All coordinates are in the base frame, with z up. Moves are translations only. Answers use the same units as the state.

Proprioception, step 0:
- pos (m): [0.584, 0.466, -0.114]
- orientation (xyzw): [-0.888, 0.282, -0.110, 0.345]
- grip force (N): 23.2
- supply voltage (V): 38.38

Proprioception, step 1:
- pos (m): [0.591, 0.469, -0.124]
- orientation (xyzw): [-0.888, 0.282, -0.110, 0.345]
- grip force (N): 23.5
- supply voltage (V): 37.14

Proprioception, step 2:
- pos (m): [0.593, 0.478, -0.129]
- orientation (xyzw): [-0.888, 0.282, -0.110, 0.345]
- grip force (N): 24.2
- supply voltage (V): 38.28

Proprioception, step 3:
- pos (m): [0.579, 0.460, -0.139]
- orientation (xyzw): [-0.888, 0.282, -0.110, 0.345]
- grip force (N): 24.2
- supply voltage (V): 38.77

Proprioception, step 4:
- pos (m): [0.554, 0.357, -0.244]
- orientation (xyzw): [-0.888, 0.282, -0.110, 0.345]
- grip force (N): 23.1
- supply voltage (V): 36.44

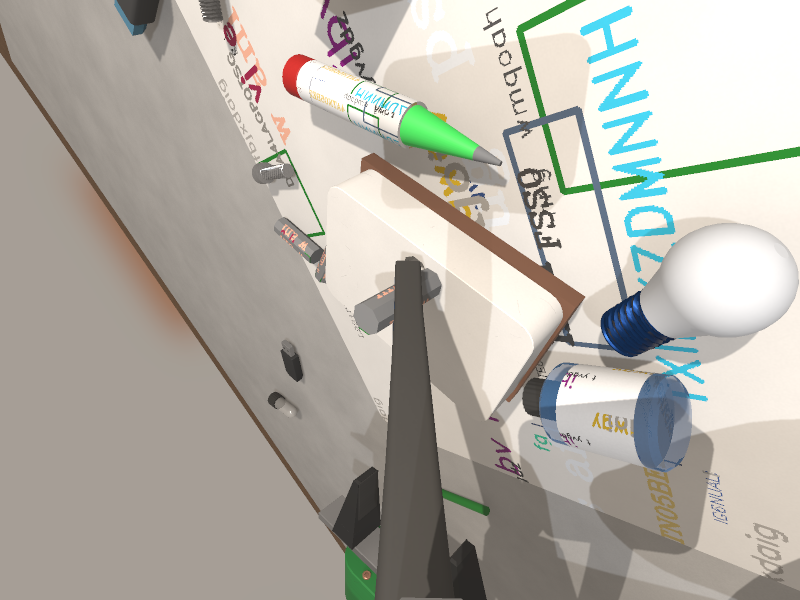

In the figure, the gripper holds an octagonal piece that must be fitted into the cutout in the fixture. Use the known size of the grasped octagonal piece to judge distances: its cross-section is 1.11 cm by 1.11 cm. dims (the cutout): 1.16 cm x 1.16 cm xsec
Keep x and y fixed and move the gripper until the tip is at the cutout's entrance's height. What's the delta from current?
[0.000, 0.000, -0.001]
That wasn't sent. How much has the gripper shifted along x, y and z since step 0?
[-0.030, -0.109, -0.130]
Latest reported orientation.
[-0.888, 0.282, -0.110, 0.345]
